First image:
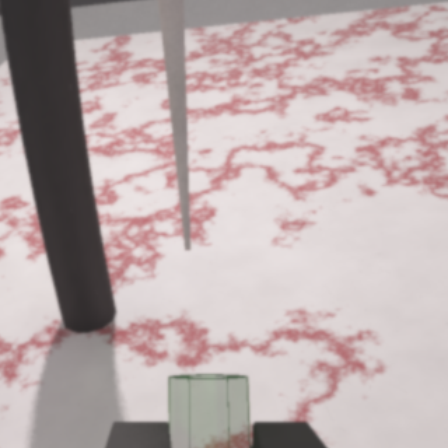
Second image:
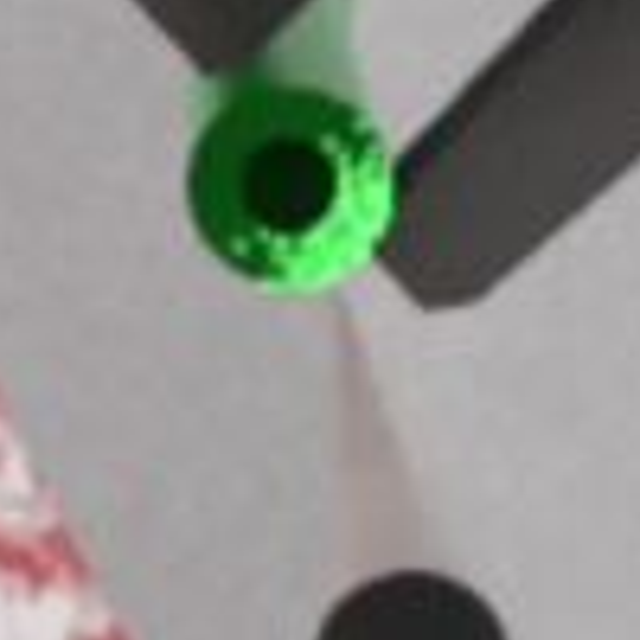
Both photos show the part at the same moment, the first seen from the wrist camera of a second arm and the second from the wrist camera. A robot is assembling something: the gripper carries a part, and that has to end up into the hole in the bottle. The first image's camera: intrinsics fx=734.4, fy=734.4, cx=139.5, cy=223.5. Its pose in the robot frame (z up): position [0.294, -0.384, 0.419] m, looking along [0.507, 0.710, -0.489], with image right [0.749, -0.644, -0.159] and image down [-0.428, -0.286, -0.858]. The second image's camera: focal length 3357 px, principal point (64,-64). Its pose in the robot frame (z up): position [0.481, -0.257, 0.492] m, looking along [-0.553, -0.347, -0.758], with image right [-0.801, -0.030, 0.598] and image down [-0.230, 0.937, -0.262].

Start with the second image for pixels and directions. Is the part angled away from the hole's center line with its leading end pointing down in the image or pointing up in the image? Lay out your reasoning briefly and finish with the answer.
Leading end at (336,296)
30 mm back along its center line: (373,477)
If it were straight, that would be at (363,444)
The difference has a component of 32.4 px down in the image
At about 20.65 px/mm, that's 32.4 / 20.65 = 1.6 mm
Its rear end leans asin(1.6 / 30) = 3° that way, so its leading end points up in the image
So: up
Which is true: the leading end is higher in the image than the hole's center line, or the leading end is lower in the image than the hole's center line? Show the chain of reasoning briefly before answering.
Leading end at (336,296), hole at (288,186)
Gap along the axis ≈ 20.7 mm
Pushed straight in, it lands at (322,218)
Its miss has a component of 32.3 px down in the image
Scale that way ≈ 15.84 px/mm
Offset = 32.3 / 15.84 = 2.0 mm
So: lower
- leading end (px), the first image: (187,249)
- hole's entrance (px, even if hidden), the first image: (208,376)
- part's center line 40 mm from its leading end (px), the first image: (173,38)
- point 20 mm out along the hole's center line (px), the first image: (205,254)
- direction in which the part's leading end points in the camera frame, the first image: [0.05, 0.96, -0.29]
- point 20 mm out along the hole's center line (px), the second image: (298,257)
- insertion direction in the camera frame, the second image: [0.04, -0.13, 0.99]
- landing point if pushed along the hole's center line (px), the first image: (189,376)
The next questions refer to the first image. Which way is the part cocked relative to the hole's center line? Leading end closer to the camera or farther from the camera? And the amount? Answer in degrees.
closer, 1°
